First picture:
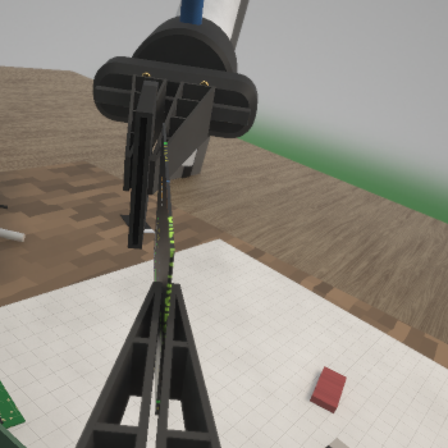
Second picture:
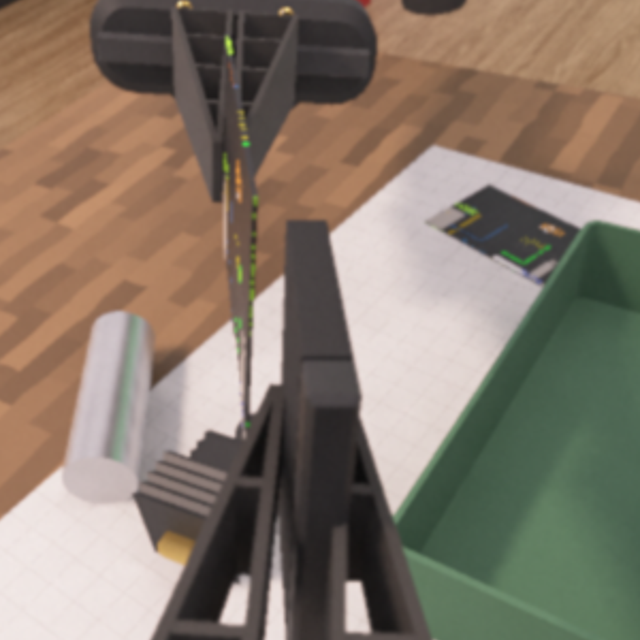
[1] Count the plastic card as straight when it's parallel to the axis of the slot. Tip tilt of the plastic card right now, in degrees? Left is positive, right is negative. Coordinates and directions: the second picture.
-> -3°

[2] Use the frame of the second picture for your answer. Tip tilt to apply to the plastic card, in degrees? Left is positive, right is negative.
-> +3°

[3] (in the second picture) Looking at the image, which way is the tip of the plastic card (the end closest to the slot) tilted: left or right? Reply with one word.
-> right

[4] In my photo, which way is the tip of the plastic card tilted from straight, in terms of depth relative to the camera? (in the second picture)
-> Away from the camera

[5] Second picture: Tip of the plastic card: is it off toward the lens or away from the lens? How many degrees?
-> Away from the lens, 2°

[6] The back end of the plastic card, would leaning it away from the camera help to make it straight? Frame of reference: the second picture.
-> Yes

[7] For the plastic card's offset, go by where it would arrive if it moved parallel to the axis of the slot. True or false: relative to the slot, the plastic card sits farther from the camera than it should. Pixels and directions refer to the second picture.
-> False

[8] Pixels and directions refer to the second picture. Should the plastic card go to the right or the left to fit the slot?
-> It should go to the right.

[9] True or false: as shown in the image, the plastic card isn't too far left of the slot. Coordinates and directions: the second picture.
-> False

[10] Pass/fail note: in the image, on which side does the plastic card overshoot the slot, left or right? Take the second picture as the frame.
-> Left
